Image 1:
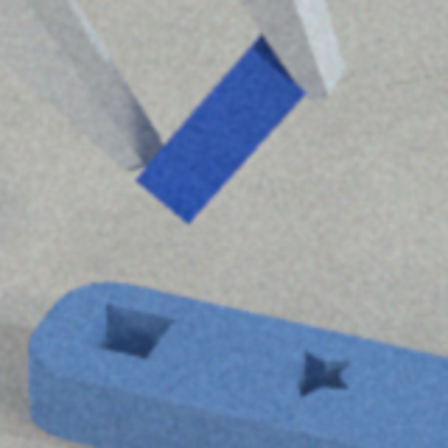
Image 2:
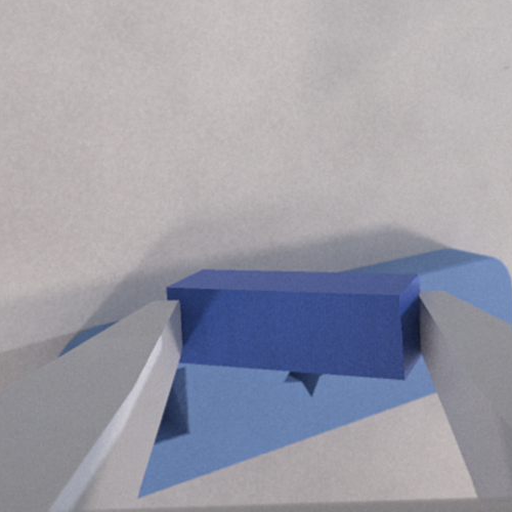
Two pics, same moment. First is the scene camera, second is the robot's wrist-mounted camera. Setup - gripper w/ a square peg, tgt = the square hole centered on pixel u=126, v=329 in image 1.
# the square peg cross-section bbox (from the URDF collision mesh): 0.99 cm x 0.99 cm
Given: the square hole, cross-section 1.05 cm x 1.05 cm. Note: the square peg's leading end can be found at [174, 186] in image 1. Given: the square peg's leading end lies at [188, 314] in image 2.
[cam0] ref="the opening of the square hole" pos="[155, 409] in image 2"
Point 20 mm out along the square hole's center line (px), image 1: [124, 211]
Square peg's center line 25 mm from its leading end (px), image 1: [268, 79]
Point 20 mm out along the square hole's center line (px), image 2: [219, 459]
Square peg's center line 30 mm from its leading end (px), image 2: [406, 324]
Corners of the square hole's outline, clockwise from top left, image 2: [120, 384], [184, 367], [188, 433], [125, 453]
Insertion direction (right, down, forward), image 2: [-0.54, -0.05, 0.84]
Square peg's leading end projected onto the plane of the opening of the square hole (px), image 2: [147, 293]
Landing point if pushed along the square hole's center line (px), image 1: [175, 263]
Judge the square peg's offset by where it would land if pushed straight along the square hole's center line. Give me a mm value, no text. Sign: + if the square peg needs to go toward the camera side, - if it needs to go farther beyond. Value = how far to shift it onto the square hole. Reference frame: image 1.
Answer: 16.4
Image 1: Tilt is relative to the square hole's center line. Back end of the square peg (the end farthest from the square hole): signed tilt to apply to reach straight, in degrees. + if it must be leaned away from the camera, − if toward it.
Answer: 13°
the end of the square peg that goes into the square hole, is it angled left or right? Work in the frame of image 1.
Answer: left
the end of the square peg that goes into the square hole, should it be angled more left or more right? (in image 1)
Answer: right
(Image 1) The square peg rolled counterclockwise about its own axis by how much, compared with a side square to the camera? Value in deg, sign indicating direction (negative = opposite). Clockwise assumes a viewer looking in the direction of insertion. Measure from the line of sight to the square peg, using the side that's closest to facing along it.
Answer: 2
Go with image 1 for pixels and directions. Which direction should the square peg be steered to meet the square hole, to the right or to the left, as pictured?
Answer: It should be steered to the left.
